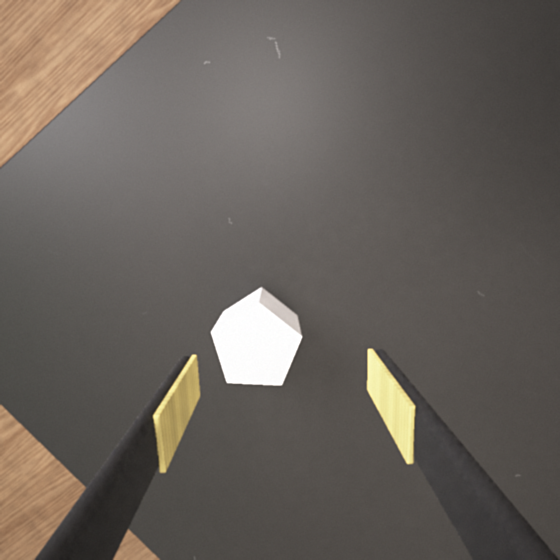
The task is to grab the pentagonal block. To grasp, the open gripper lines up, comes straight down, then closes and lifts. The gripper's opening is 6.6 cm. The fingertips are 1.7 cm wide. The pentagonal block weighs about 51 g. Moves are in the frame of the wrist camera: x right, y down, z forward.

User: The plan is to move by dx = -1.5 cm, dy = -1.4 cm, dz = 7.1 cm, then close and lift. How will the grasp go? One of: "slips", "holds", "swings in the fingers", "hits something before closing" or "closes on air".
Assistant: holds

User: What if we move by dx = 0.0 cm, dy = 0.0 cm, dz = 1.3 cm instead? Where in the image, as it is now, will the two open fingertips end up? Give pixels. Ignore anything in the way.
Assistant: [206, 366] and [359, 361]

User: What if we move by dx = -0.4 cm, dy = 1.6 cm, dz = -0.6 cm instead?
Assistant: [183, 424] and [361, 418]

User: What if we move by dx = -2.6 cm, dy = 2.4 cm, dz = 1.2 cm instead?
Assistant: [145, 424] and [299, 419]

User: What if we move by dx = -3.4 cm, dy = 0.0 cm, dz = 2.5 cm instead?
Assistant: [137, 359] and [279, 355]

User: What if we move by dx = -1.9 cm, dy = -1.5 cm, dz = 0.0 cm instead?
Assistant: [148, 336] and [317, 331]

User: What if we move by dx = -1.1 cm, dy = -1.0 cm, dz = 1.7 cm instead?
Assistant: [182, 342] and [331, 336]

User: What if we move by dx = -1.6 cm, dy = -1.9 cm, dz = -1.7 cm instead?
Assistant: [137, 333] and [332, 326]

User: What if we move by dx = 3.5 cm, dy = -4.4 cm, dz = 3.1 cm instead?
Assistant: [286, 265] and [422, 260]
